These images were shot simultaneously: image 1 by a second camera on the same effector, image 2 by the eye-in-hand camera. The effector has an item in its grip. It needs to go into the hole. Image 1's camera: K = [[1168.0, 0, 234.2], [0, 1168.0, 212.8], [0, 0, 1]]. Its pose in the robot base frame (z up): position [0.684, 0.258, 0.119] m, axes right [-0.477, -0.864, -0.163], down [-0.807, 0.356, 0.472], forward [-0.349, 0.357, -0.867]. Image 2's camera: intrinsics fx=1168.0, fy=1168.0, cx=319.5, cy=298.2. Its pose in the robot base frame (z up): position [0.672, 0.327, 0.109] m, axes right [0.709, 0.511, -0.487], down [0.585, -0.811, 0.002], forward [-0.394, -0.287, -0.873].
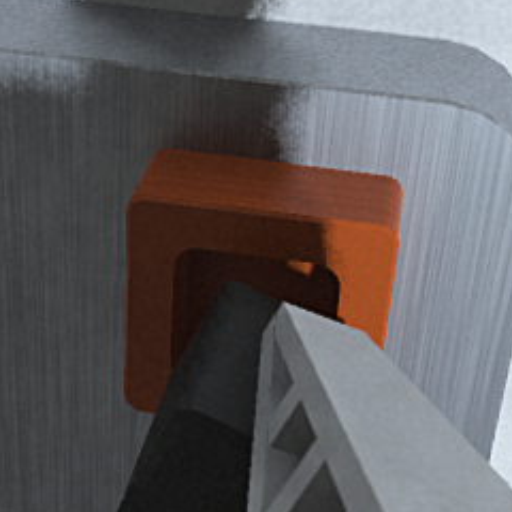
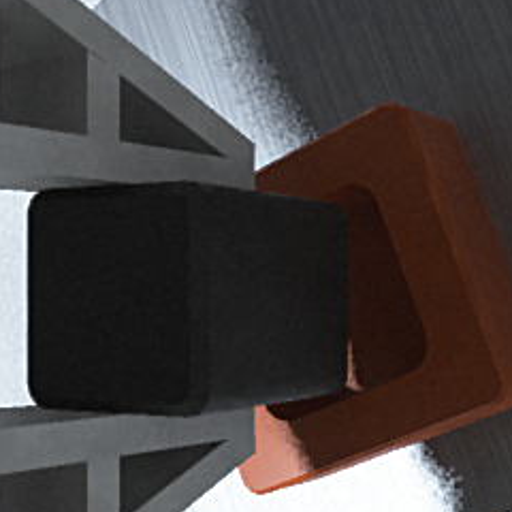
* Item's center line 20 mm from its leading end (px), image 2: (110, 299)
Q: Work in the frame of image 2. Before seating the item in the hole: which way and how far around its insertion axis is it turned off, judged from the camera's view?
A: clockwise 22°
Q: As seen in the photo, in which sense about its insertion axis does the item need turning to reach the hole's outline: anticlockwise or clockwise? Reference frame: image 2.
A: anticlockwise
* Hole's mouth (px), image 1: (252, 326)
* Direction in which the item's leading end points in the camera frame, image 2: [0.47, 0.00, 0.88]
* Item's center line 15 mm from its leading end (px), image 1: (237, 467)
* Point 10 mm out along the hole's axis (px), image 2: (251, 305)
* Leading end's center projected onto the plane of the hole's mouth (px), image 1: (270, 340)
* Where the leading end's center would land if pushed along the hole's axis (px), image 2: (294, 297)
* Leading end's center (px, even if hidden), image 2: (270, 298)
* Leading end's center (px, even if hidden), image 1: (265, 363)
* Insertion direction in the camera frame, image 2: [0.49, 0.00, 0.87]
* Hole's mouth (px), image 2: (318, 304)
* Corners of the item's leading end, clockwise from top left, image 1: (233, 281), (358, 345), (295, 439), (177, 380)
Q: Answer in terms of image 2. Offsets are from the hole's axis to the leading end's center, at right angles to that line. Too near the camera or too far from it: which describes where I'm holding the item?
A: Too far from it.
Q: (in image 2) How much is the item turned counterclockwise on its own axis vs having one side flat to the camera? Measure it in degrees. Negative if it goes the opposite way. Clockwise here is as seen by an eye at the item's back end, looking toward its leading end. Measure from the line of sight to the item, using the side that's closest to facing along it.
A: 0
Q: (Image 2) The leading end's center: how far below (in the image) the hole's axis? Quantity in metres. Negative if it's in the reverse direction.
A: -0.0005
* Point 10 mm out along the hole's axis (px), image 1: (235, 389)
